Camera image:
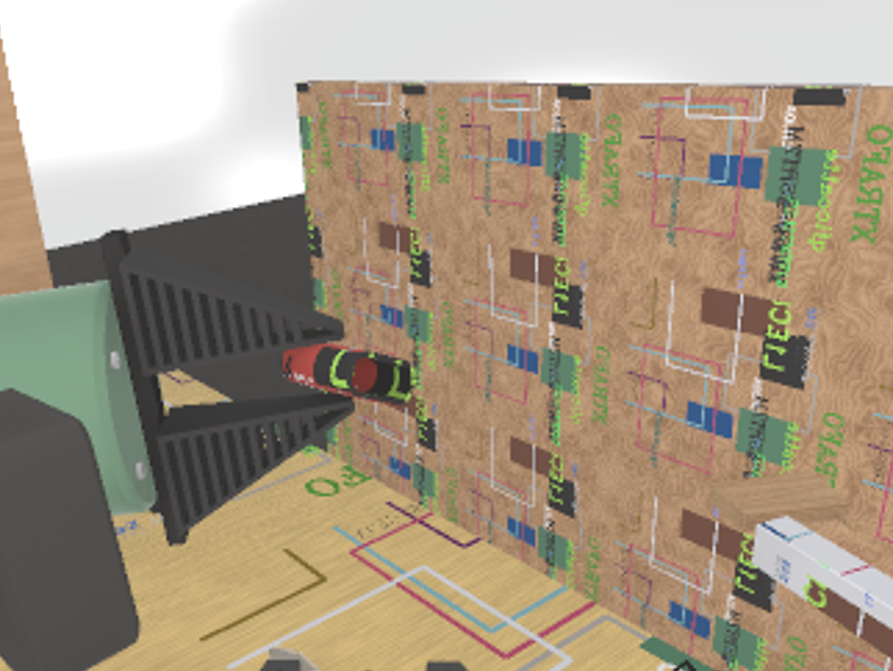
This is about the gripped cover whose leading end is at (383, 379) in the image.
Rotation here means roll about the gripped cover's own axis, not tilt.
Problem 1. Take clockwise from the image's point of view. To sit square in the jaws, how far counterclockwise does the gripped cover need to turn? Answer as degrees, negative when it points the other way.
+27
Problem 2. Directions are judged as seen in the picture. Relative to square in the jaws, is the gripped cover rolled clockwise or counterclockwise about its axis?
clockwise
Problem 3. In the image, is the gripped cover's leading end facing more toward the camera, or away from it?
toward
